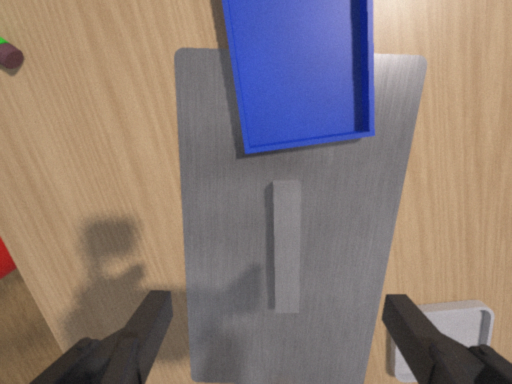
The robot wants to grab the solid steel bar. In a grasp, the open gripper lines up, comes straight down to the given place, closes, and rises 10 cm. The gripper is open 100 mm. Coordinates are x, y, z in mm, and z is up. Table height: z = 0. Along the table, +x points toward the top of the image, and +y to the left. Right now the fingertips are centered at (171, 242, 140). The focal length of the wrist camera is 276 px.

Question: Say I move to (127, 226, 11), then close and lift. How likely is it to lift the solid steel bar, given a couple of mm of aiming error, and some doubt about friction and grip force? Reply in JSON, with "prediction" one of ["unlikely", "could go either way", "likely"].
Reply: {"prediction": "likely"}

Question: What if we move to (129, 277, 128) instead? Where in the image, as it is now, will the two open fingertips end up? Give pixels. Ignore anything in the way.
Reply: (124, 349) and (301, 353)

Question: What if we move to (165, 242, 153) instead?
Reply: (164, 335) and (394, 339)

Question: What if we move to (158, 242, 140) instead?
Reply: (174, 325) and (379, 328)

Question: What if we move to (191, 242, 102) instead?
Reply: (188, 230) and (360, 233)

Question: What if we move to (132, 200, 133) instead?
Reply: (261, 355) and (447, 359)

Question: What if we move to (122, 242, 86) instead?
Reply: (201, 308) and (341, 310)

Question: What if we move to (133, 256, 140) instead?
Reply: (151, 364) and (345, 367)
